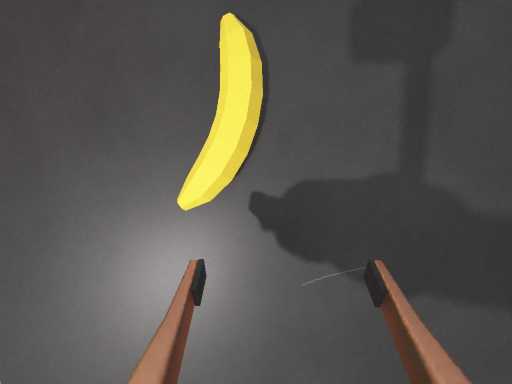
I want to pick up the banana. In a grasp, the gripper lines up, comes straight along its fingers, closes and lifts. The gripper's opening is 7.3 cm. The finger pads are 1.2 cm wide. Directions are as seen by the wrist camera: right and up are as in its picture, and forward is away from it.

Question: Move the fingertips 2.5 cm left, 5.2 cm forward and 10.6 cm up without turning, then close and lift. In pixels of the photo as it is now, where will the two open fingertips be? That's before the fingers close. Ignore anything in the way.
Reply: (181, 83) and (293, 81)

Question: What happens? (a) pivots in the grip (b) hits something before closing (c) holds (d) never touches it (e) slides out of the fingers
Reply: c

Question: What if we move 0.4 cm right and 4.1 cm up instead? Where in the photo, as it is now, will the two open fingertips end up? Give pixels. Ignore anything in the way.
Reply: (214, 179) and (374, 178)

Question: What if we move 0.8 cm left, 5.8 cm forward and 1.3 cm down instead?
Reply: (209, 262) and (318, 263)
